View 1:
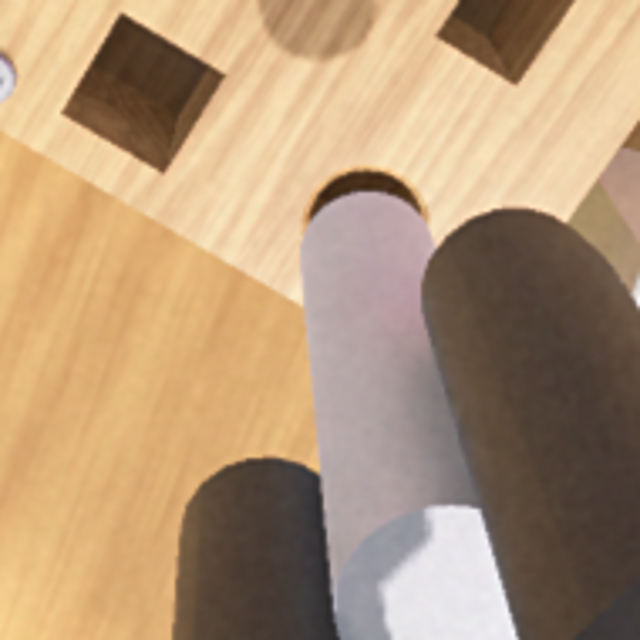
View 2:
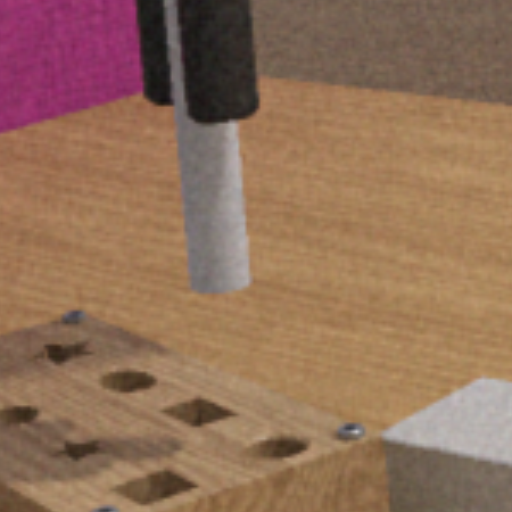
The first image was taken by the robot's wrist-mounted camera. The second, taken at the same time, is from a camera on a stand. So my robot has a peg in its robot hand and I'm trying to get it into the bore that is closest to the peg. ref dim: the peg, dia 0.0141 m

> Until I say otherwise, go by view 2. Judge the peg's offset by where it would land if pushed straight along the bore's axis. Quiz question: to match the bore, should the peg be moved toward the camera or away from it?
Toward it
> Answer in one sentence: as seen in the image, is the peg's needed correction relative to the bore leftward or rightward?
Its needed correction is rightward.
